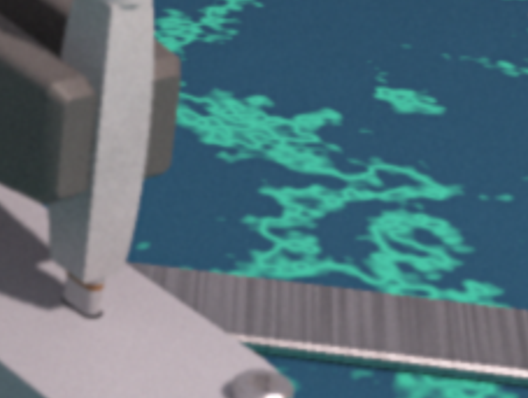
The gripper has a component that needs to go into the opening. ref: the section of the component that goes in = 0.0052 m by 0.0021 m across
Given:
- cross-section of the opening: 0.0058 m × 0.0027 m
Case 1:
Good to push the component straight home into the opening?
Yes. It's lined up and straight, so slide it straight in.
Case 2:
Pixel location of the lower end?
(82, 305)
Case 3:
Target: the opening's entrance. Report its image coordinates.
(82, 306)
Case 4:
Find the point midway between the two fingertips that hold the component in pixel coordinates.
(119, 136)
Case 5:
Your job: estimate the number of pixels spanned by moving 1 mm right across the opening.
9.2
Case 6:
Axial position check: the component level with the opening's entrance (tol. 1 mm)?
yes
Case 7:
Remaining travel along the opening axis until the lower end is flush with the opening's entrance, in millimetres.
0 mm
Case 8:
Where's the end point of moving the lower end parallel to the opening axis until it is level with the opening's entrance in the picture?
(82, 306)
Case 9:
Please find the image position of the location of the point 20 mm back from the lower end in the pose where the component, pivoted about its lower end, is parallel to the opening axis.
(99, 140)
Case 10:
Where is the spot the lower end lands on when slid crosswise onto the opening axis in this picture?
(82, 305)
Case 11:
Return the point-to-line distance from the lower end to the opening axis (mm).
0
